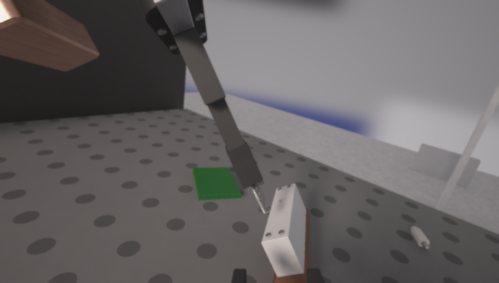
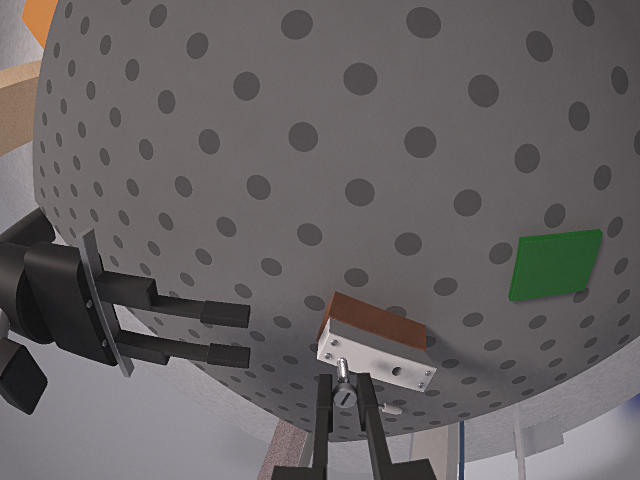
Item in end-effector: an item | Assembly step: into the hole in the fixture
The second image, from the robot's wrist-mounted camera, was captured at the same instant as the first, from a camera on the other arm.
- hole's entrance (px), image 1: (282, 200)
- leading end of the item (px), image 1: (266, 211)
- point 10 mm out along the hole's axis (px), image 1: (278, 190)
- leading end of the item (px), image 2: (342, 361)
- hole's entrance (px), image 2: (397, 371)
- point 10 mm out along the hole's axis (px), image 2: (400, 378)
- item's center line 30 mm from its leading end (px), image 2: (344, 389)
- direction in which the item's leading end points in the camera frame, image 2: [0.04, -0.03, 1.00]
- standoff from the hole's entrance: 16 mm
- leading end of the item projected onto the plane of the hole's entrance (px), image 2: (341, 350)
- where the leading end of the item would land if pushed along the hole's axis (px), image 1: (274, 229)

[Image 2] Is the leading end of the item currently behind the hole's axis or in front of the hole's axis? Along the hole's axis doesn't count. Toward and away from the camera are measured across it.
in front

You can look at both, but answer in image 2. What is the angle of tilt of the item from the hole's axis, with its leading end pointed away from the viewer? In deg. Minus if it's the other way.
0
